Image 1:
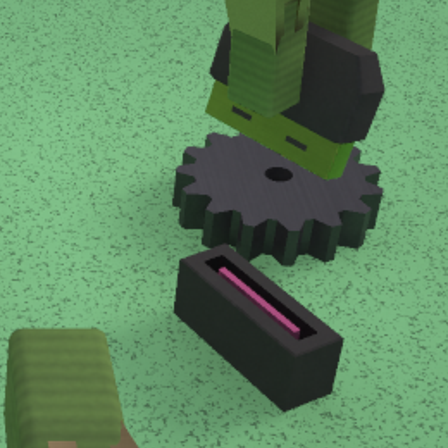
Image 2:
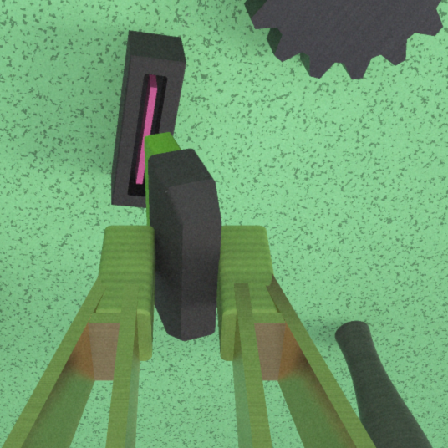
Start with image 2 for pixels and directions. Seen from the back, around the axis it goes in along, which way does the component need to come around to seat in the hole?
Clockwise
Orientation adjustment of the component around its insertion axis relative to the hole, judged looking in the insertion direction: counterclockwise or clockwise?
clockwise
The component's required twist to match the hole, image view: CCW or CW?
CW
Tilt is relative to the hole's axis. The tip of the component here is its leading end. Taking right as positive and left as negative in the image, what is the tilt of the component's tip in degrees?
-14°
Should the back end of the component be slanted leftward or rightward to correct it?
It should be slanted leftward.
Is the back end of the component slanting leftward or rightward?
It slants rightward.
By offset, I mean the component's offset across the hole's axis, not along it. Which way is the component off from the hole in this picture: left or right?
right
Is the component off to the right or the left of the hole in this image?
The right
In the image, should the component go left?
Yes
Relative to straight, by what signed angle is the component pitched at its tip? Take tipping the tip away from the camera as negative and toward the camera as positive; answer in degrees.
+3°
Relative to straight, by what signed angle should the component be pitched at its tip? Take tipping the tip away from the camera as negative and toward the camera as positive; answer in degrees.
-3°
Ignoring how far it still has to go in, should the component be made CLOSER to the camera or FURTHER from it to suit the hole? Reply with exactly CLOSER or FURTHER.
FURTHER
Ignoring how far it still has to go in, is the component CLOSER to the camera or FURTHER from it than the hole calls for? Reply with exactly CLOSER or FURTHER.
CLOSER
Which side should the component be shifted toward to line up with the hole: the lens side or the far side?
the far side
